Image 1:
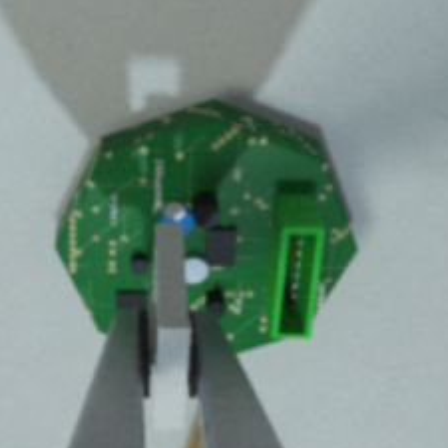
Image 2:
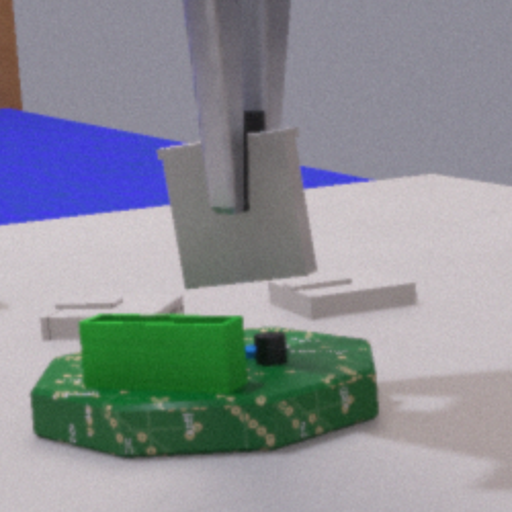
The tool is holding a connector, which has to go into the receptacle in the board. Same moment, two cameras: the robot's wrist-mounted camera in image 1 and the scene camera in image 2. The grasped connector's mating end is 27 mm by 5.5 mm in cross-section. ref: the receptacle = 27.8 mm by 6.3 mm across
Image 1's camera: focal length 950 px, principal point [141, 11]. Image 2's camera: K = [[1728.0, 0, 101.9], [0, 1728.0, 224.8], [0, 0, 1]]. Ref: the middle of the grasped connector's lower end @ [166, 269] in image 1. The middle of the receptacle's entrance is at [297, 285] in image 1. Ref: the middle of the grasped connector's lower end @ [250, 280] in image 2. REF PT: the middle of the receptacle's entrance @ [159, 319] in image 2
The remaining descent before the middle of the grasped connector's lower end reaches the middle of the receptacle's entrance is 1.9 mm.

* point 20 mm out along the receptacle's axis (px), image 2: [151, 213]
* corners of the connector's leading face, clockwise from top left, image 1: [155, 221], [182, 222], [176, 313], [151, 313]
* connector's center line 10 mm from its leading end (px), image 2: [242, 231]
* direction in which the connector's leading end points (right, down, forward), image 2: [0.17, 0.98, 0.07]
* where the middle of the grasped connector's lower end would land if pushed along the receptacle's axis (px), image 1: [166, 263]
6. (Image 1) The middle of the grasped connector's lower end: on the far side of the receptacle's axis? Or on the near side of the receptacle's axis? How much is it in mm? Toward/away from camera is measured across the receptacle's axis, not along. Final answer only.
11.2 mm to the near side
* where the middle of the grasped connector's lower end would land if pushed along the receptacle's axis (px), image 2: [251, 290]
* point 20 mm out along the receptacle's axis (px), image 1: [313, 351]
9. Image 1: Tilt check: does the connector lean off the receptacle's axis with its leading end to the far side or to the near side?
near side
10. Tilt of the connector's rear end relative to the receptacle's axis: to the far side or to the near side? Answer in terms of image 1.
far side
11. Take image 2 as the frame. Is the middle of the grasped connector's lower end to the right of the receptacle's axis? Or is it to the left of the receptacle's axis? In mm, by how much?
18.0 mm right
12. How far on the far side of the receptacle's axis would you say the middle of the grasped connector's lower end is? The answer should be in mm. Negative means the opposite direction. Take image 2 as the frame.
23.8
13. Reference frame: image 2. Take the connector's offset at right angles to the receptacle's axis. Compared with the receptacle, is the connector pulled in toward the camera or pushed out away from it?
Pushed out
